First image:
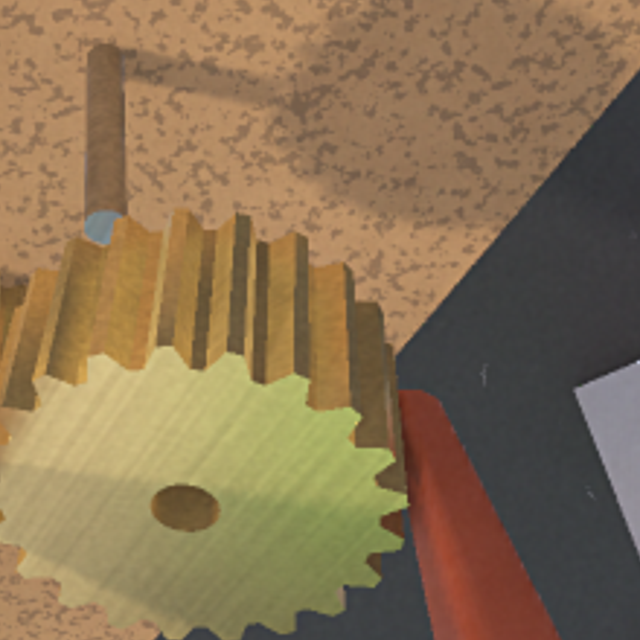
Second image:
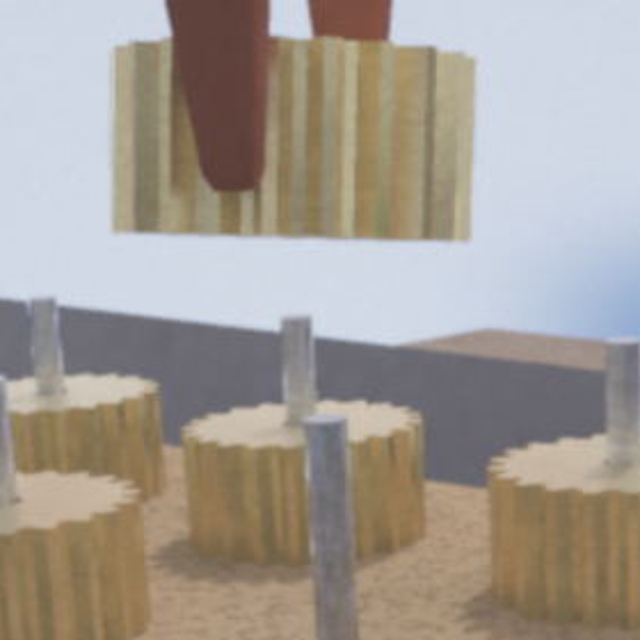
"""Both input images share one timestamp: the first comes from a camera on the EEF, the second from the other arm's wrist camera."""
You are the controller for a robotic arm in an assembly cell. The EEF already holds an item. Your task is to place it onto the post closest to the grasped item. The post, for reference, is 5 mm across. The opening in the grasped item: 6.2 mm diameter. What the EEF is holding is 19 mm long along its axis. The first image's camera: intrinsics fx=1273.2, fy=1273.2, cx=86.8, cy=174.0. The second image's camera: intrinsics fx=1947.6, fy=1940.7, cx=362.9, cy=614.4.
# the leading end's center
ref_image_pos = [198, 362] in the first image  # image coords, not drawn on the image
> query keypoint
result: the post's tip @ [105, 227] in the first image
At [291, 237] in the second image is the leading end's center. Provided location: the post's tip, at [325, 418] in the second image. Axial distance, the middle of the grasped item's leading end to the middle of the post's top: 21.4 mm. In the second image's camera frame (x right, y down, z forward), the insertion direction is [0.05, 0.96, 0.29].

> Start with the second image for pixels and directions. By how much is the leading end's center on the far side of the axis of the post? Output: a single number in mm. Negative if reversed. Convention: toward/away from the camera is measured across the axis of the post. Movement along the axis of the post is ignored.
-8.8

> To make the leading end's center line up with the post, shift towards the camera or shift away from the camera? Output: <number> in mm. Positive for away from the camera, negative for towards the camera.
8.8

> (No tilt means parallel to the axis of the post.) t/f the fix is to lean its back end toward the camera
true

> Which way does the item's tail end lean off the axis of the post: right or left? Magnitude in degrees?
right, 4 deg

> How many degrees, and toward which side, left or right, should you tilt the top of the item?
4 degrees, left
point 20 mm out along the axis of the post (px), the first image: [106, 353]
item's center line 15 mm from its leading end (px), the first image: [188, 476]
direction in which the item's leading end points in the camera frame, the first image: [0.13, -0.57, 0.81]
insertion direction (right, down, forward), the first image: [0.01, -0.61, 0.79]
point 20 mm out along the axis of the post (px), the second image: [315, 241]
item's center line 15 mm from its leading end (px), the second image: [293, 92]
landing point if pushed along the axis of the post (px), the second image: [303, 434]
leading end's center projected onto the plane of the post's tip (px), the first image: [186, 225]

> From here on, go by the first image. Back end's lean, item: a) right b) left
b

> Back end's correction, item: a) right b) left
a
